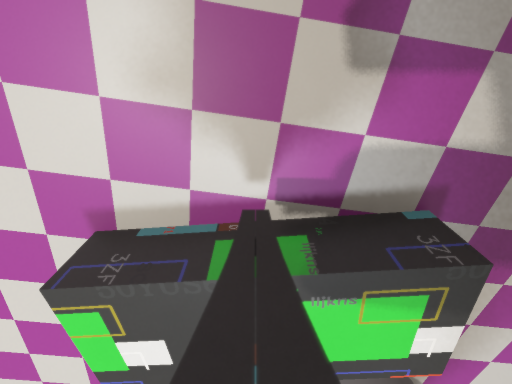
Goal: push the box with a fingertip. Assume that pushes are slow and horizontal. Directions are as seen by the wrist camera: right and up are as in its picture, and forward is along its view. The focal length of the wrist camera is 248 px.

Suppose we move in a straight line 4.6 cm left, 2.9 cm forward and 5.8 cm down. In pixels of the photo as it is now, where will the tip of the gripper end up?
[174, 317]

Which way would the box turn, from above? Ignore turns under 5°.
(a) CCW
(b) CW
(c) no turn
a

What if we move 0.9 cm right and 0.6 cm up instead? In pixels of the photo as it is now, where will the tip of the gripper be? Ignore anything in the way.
[275, 210]

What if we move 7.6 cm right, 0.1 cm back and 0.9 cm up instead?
[425, 202]

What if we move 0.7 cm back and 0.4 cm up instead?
[255, 215]
